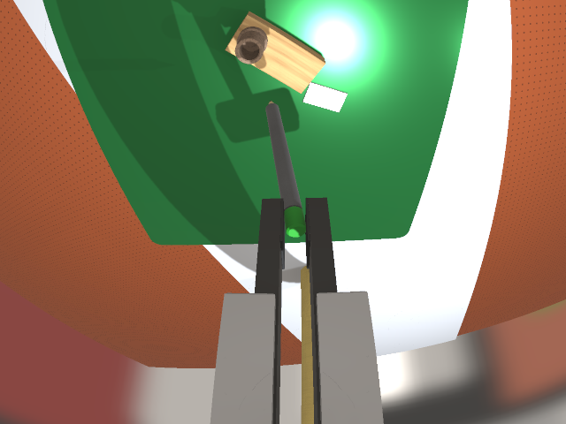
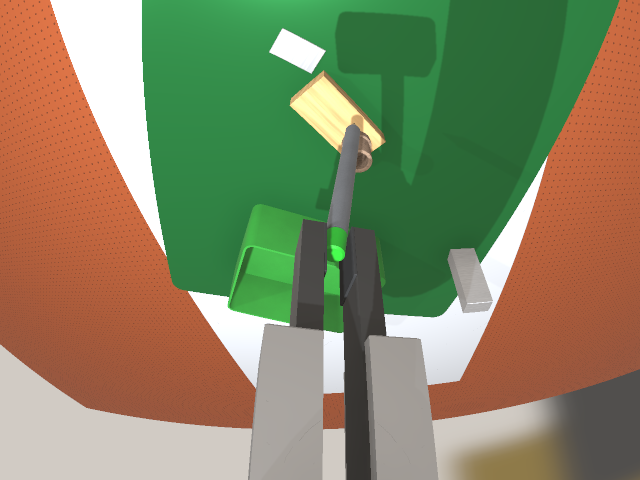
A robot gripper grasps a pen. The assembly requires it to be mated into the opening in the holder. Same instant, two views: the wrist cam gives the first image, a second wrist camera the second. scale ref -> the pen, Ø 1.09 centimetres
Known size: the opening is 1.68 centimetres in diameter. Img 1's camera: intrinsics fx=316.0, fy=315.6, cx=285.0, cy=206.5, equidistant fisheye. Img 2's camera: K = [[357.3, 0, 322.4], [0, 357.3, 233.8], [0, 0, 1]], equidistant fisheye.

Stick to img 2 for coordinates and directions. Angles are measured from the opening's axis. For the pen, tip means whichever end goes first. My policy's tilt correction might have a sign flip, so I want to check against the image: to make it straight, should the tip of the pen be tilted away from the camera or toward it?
The tip should be tilted toward the camera.
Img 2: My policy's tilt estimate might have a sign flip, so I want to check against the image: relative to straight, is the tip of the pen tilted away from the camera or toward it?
The tip is tilted away from the camera.
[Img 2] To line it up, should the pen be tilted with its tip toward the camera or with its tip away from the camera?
Tilt it 3° with its tip toward the camera.
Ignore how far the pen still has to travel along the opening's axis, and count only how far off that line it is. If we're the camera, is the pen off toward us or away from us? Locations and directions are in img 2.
toward us
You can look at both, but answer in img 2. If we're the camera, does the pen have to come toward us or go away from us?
away from us
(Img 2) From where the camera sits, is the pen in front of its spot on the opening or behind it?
in front
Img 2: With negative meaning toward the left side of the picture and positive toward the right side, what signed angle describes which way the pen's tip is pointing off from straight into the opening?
+7°
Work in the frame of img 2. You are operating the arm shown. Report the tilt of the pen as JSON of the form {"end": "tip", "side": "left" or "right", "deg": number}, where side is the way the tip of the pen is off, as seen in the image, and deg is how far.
{"end": "tip", "side": "right", "deg": 7}
